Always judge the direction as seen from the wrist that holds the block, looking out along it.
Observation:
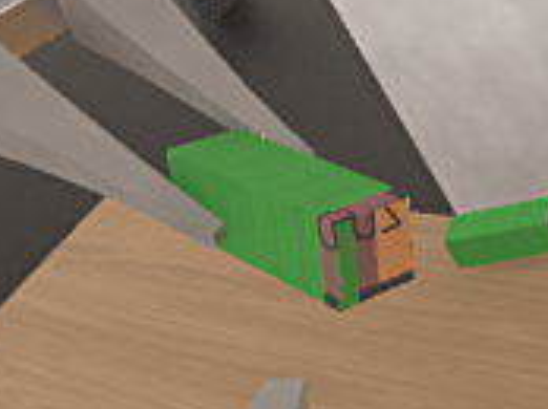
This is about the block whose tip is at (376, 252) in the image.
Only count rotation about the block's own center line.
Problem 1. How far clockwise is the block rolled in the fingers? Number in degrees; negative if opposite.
-19.2

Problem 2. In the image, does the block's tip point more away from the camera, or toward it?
Toward
